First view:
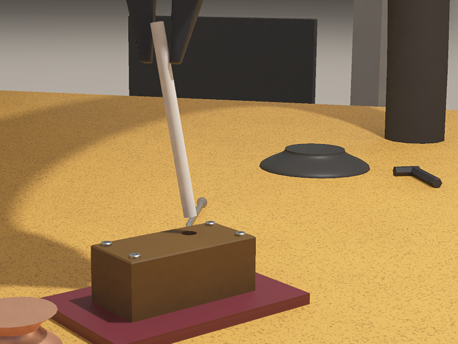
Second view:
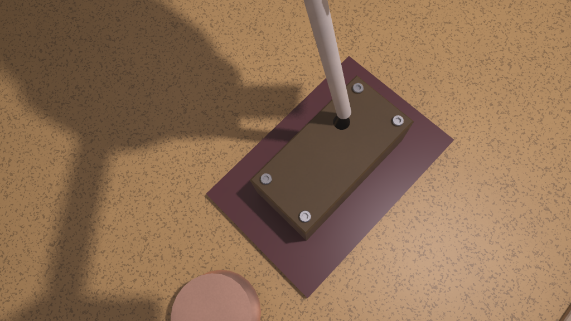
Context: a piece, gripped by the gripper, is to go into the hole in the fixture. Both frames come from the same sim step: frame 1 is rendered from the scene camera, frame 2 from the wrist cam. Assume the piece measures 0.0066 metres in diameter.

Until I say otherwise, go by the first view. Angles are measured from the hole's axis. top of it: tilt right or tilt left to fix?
right
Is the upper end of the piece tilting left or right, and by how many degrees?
Left, 10 degrees
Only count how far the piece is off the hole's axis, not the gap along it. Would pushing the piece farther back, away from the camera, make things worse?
Yes
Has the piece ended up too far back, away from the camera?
Yes
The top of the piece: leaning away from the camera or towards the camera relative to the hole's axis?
away
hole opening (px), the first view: (188,233)
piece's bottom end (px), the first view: (190,216)
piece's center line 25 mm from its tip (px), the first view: (181,167)
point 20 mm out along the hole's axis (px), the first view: (189,193)
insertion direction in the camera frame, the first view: [-0.01, 0.98, 0.20]
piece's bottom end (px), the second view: (343,112)
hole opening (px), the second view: (341,121)
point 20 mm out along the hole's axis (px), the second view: (344,104)
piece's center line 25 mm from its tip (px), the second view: (336,84)
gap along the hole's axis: 8.3 mm
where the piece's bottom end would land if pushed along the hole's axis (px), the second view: (342,119)
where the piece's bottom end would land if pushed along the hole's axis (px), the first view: (190,232)
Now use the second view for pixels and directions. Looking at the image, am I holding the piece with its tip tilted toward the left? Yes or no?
No
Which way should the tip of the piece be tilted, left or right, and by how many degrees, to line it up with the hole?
Left, 11 degrees
